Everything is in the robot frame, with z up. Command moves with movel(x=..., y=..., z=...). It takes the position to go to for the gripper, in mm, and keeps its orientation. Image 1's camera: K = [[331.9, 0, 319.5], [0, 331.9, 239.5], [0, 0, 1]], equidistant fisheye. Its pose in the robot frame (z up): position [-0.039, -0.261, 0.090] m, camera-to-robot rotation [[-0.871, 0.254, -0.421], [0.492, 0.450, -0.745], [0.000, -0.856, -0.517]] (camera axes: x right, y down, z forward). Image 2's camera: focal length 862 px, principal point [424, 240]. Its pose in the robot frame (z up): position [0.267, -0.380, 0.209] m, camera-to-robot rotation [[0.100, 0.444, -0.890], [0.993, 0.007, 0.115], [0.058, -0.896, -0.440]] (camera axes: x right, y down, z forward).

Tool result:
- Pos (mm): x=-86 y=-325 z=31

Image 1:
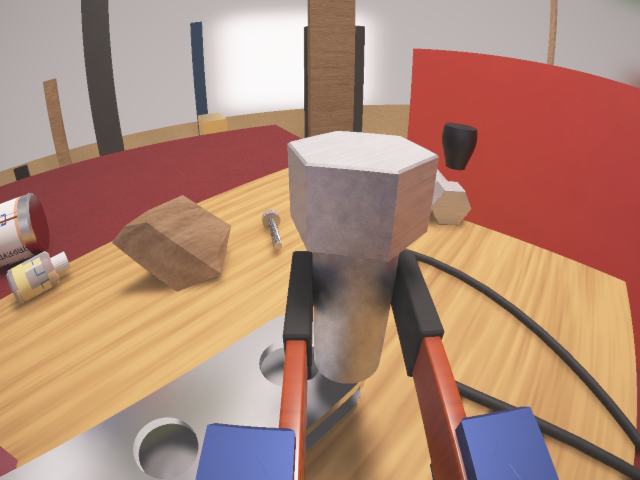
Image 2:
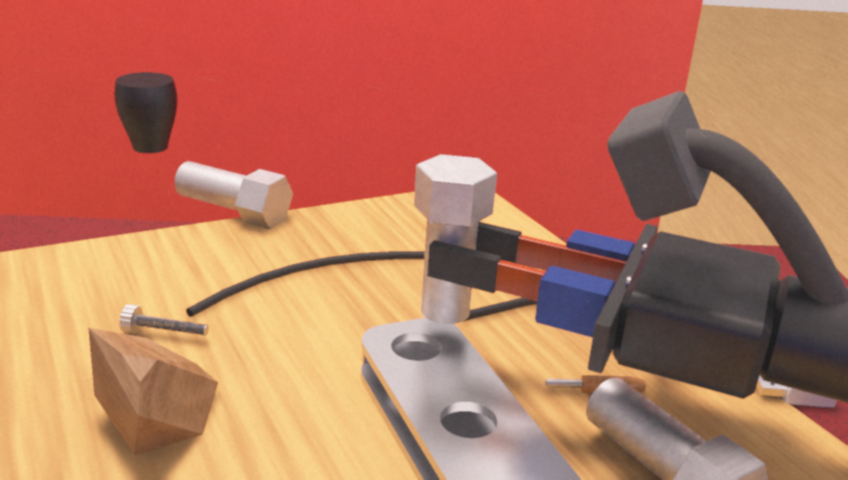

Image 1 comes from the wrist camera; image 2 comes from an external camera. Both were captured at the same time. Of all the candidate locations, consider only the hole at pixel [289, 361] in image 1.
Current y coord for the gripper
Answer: -325
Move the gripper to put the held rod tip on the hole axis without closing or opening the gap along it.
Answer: movel(x=-70, y=-340, z=31)
